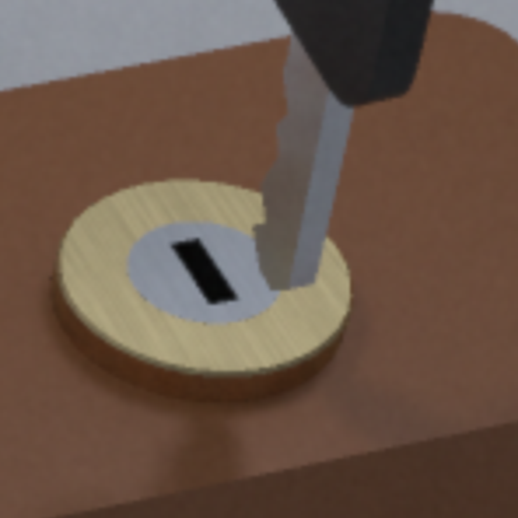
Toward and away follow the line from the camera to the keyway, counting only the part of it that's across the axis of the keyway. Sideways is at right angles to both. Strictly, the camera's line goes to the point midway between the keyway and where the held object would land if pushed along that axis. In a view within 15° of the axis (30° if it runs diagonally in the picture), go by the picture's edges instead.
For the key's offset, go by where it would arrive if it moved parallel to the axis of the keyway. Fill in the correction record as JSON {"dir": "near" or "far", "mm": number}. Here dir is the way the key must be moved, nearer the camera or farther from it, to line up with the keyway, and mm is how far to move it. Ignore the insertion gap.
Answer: {"dir": "far", "mm": 8.7}

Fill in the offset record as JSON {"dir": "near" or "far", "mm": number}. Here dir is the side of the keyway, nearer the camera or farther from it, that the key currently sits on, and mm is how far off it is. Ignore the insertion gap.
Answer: {"dir": "near", "mm": 8.7}

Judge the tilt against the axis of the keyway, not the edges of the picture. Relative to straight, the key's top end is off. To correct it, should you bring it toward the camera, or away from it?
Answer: away

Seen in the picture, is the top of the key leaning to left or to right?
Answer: left

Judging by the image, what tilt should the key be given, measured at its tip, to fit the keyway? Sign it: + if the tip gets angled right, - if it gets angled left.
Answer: -4°

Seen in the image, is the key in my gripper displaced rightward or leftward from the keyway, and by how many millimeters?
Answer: Rightward, 6.5 mm

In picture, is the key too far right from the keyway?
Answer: Yes
